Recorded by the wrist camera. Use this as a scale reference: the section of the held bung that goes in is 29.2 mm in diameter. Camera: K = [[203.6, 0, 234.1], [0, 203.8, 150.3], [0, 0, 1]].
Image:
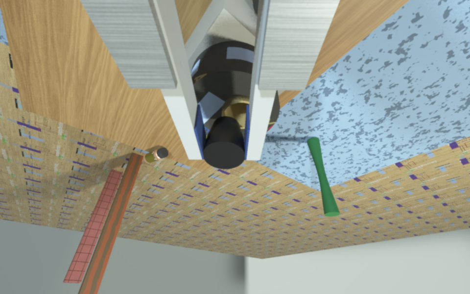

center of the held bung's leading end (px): [226, 126]
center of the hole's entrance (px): [241, 115]
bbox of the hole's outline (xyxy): [223, 102, 258, 127]
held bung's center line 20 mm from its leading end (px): [224, 144]
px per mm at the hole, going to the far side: 0.8
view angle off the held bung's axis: 41 degrees
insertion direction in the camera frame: [0.02, -0.81, 0.58]
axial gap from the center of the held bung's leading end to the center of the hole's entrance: 11 mm
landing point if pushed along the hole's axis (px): [226, 117]
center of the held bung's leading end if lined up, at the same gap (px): [241, 125]
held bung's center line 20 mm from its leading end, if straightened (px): [225, 145]

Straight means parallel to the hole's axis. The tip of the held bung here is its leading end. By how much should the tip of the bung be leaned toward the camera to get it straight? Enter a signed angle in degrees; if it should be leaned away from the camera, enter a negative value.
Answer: 7°

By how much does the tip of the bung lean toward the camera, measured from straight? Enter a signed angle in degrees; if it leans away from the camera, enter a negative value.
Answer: -7°

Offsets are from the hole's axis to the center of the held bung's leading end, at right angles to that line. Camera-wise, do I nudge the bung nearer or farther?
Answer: nearer

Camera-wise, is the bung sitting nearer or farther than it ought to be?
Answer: farther
